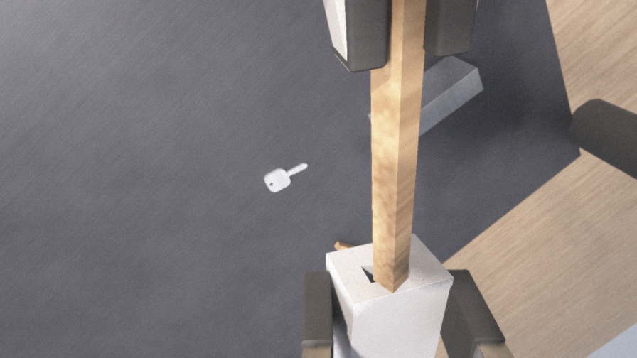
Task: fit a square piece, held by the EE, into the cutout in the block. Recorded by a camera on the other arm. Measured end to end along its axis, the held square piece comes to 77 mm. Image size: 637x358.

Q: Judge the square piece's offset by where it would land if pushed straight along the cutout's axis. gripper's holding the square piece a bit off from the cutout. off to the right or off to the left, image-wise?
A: to the right
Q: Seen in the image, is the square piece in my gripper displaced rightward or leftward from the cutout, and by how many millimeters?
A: Rightward, 4 mm
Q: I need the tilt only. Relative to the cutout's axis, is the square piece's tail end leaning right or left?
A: Left
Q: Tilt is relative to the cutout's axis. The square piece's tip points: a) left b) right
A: b
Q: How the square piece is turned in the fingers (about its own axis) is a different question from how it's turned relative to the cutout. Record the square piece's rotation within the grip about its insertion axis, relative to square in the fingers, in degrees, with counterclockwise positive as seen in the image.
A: +31.4°
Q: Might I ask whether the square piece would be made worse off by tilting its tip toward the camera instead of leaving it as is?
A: No
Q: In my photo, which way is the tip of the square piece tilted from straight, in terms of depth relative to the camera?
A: Away from the camera
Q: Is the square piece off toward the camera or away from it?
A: toward
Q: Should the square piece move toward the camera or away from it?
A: away
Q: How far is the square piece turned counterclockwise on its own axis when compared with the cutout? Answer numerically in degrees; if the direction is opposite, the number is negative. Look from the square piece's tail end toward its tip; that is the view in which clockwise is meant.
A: +24.9
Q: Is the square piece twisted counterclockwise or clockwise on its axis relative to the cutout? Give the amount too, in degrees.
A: Counterclockwise, 24.9°
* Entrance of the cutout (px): (376, 271)
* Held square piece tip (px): (390, 279)
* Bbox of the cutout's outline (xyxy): [360, 260, 393, 283]
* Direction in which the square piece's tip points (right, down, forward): [0.09, 0.80, 0.59]
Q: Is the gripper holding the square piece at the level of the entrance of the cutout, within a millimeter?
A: Yes
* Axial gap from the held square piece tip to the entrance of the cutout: 1 mm
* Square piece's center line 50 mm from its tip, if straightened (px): (412, 114)
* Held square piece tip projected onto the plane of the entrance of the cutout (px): (390, 280)
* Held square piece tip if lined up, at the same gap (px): (377, 269)
